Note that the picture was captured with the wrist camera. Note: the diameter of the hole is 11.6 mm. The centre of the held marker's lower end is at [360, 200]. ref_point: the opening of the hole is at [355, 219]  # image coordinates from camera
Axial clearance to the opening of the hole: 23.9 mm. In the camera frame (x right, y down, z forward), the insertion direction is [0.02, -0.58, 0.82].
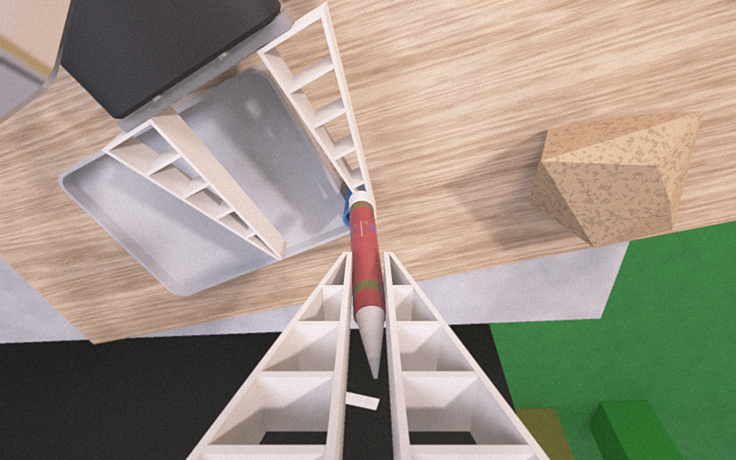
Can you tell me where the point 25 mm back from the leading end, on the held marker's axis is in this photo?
[363, 231]
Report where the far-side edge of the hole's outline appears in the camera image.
[354, 227]
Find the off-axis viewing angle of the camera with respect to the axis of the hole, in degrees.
34
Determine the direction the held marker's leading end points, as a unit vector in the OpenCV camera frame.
[-0.06, -0.59, 0.81]
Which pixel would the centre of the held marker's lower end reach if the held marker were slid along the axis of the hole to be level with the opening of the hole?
[362, 176]
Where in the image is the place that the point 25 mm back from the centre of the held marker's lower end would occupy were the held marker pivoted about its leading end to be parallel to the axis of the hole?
[358, 230]
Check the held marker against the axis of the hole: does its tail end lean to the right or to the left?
Right
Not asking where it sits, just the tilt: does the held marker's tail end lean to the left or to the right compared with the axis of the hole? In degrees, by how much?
5° right
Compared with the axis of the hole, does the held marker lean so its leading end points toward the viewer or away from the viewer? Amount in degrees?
0°
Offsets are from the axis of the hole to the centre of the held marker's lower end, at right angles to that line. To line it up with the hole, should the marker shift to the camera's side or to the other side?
the other side
